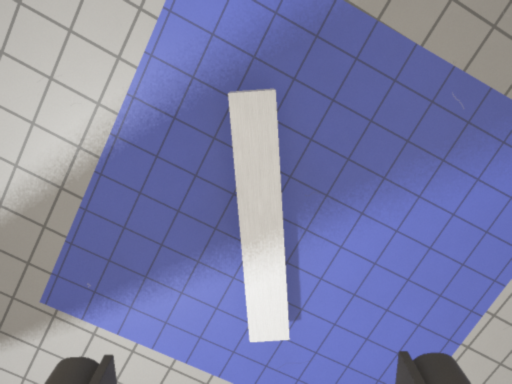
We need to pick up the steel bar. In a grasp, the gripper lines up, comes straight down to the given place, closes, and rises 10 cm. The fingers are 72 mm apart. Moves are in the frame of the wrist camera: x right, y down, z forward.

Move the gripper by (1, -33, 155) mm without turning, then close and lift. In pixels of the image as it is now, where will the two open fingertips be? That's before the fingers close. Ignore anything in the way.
(201, 211) and (314, 210)

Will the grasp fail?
No.
